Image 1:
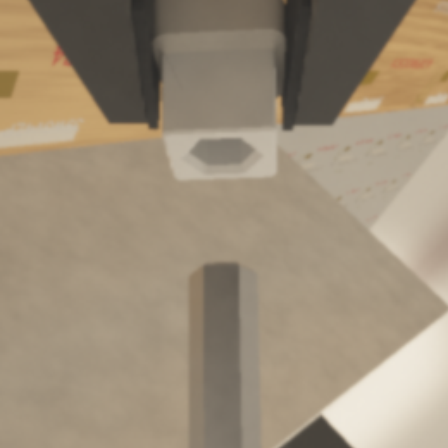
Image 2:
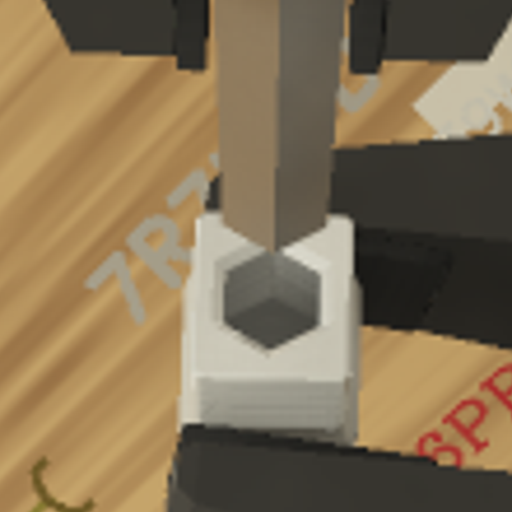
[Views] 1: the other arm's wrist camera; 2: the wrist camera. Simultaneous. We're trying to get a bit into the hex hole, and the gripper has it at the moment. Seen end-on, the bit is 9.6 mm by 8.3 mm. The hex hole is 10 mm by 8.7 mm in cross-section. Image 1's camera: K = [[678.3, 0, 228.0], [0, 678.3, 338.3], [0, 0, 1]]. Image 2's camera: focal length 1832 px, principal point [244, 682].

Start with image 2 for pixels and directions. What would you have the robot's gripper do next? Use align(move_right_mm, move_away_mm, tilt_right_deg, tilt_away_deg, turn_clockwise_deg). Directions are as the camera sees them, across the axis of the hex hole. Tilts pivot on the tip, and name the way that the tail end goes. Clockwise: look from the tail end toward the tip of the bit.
align(0.0, 0.1, 0, 0, 0)
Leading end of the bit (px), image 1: [223, 270]
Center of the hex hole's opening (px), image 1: [222, 157]
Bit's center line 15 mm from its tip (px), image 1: [224, 376]
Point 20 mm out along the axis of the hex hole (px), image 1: [222, 287]
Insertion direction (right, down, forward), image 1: [-0.01, -0.97, 0.23]
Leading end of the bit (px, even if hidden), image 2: [274, 201]
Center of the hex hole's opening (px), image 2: [272, 294]
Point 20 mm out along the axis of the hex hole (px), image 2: [275, 186]
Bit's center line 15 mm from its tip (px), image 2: [277, 103]
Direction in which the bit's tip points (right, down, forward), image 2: [0.00, 0.21, 0.98]
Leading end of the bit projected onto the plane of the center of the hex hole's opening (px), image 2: [272, 294]
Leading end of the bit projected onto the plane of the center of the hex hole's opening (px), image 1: [222, 157]
